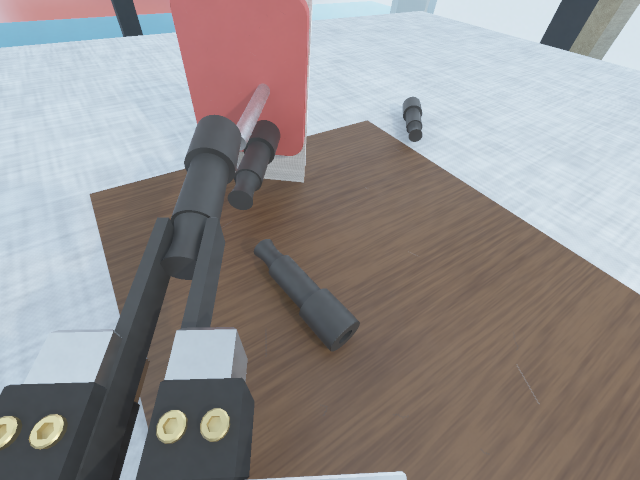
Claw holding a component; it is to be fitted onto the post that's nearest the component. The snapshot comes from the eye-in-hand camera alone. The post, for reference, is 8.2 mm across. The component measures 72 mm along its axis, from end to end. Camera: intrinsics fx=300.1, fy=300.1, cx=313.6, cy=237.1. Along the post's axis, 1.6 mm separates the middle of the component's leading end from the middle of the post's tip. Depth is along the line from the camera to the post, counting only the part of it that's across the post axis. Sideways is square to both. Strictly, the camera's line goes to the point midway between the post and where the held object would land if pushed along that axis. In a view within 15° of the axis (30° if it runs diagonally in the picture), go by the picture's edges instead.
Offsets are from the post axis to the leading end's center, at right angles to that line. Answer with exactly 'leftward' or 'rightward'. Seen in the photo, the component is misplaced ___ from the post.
leftward

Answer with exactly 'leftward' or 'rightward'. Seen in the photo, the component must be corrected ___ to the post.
rightward

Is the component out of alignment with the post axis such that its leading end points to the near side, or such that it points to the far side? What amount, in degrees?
1 deg to the near side

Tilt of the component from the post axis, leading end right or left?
Left

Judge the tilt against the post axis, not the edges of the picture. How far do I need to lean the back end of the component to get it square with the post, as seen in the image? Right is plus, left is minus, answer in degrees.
-9°
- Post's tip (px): (237, 142)
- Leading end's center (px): (219, 134)
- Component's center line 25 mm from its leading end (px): (209, 170)
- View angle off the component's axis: 35 deg
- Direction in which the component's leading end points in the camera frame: [-0.04, -0.78, 0.62]
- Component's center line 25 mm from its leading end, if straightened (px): (200, 165)
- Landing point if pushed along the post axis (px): (220, 133)
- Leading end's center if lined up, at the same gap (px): (236, 144)
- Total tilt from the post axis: 9 deg
